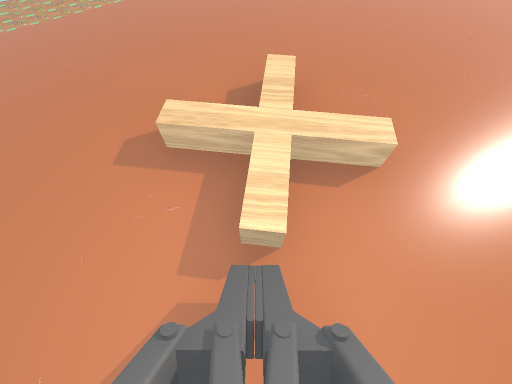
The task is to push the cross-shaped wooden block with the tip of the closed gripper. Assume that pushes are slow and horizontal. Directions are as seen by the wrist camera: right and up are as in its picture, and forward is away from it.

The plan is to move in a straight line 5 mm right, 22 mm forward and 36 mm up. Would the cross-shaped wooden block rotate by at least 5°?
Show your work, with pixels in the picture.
The push goes from [255, 280] to [265, 194].
In the picture, it goes mostly up.
The center of mass is at [273, 133].
The push's line passes through the center of mass.
Pushing up, through the center of mass, slides it with almost no turn.
Answer: No.

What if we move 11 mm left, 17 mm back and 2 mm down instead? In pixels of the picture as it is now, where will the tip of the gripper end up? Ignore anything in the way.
[224, 305]

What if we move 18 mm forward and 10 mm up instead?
[255, 248]

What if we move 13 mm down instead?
[255, 311]
